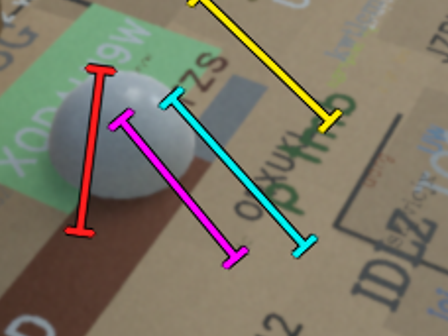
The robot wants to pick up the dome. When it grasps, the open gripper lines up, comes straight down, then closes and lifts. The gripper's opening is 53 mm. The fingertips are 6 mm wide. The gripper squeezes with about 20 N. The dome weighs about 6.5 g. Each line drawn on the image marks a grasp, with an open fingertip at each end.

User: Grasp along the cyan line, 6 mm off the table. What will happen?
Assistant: A finger hits the dome on the way in.
